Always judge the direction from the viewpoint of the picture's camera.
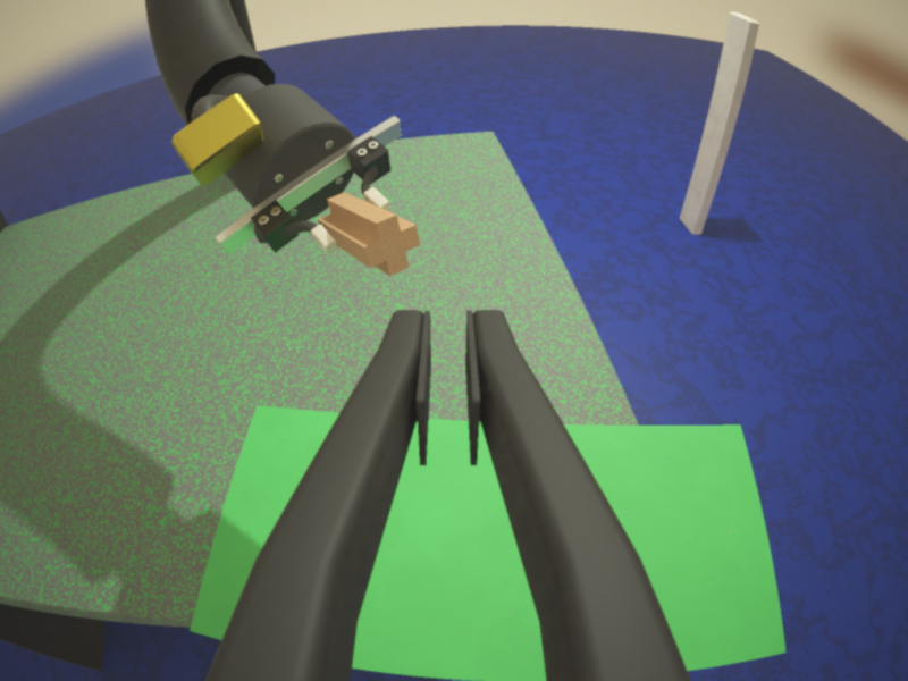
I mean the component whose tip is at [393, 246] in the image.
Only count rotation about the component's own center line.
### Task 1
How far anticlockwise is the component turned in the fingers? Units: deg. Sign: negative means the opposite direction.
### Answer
-13
